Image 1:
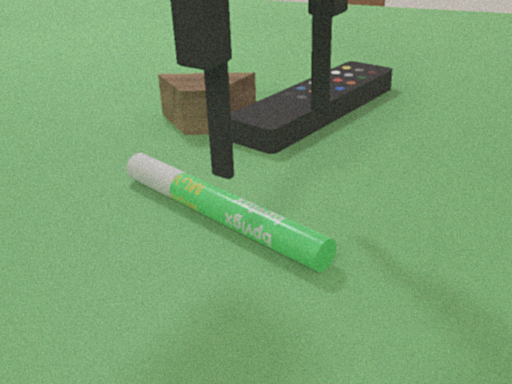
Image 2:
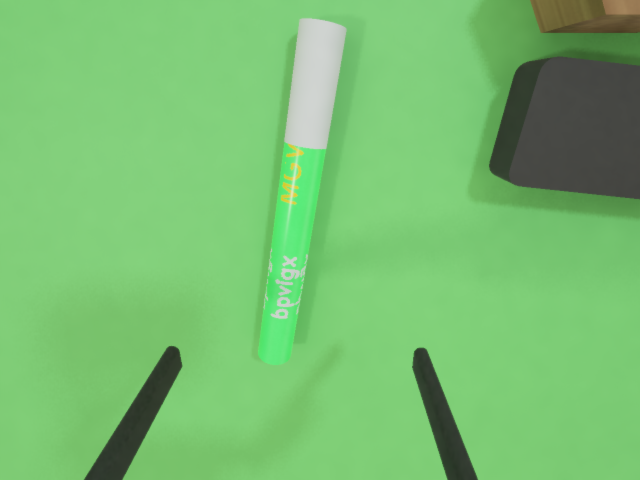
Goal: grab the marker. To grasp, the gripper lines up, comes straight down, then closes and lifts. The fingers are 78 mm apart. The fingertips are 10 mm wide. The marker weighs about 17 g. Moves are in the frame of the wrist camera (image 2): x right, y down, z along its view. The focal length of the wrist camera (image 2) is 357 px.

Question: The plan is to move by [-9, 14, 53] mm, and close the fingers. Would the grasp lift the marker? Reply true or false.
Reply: true

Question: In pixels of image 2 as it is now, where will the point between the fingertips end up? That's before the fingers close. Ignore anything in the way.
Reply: [286, 350]

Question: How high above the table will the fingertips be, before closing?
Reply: 7 mm
